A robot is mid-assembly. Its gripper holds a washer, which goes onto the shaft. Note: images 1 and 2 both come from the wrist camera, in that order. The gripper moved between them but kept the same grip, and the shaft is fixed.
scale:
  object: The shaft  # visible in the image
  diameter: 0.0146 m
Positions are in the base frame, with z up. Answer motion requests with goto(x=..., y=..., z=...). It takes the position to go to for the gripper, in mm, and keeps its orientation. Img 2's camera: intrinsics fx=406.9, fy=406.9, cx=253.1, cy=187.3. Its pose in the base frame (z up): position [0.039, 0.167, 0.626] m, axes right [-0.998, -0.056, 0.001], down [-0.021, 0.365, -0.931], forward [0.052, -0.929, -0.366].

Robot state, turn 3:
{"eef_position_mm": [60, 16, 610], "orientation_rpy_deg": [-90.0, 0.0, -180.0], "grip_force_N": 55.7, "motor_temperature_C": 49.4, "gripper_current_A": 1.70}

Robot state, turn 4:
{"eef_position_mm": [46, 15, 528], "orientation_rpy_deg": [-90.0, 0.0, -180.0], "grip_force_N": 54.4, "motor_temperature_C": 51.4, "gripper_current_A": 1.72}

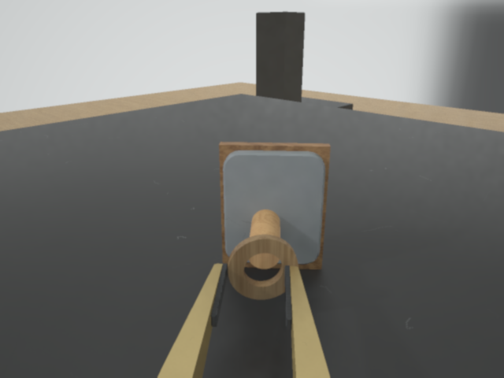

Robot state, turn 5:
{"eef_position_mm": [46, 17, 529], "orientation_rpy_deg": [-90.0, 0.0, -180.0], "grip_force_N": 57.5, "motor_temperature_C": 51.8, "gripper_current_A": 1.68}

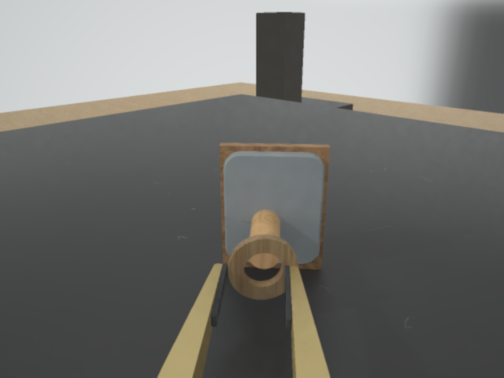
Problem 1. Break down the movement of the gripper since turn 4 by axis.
[0, 2, 1]
